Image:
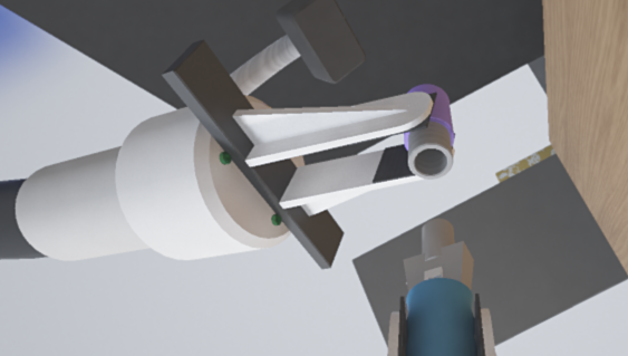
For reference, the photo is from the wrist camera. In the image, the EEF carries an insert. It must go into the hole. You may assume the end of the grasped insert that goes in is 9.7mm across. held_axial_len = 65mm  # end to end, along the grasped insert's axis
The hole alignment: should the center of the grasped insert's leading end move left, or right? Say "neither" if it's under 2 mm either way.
neither
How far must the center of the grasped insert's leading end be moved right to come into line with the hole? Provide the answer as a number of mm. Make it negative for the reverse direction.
-0.4
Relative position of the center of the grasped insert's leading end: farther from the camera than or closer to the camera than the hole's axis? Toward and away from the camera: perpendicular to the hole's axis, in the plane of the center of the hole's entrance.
Farther
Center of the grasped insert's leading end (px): (437, 229)
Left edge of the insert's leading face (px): (422, 230)
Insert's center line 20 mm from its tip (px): (439, 278)
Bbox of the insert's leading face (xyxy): [422, 218, 452, 240]
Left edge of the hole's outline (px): (414, 163)
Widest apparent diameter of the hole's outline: 33 px
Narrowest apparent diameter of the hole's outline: 27 px
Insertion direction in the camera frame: [-0.08, -0.63, 0.77]
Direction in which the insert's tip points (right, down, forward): [-0.04, -0.63, 0.78]
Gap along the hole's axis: 24.0 mm
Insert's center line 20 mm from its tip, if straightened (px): (441, 278)
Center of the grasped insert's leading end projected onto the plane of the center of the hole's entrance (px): (433, 181)
